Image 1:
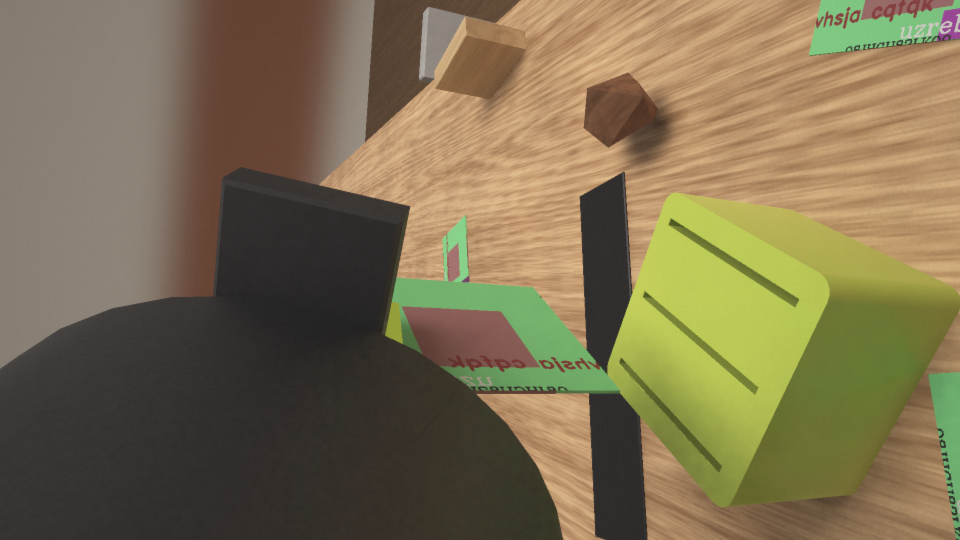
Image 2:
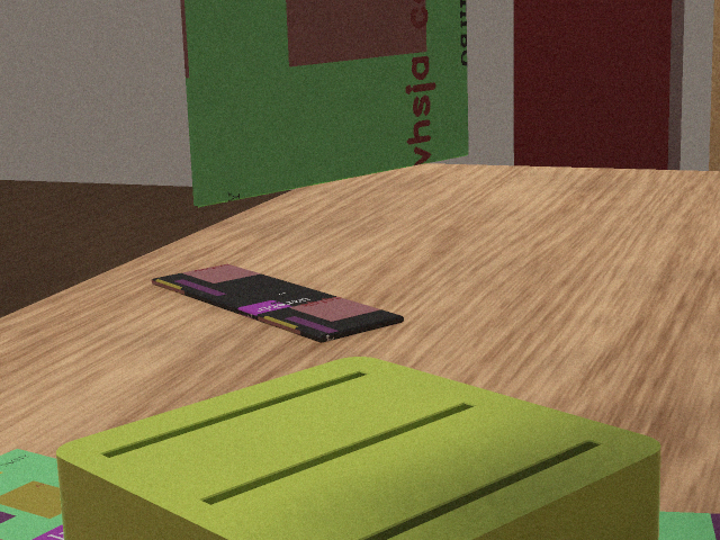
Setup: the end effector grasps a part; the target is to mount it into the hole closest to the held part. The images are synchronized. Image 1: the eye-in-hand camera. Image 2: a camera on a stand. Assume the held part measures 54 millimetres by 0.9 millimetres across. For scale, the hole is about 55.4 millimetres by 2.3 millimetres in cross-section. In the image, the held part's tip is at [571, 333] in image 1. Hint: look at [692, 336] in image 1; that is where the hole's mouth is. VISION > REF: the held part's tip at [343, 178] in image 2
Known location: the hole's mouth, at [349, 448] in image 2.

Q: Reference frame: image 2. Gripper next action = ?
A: It's lined up and straight, so slide it straight in.
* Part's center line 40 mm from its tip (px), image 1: [430, 327]
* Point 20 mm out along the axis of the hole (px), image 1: [637, 334]
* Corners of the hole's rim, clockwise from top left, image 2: [201, 499], [464, 402], [474, 405], [211, 503]
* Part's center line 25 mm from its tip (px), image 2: [337, 7]
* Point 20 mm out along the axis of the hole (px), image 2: [345, 324]
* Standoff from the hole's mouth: 42.3 mm
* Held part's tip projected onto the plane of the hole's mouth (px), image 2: [352, 447]
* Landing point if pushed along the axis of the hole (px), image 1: [694, 337]
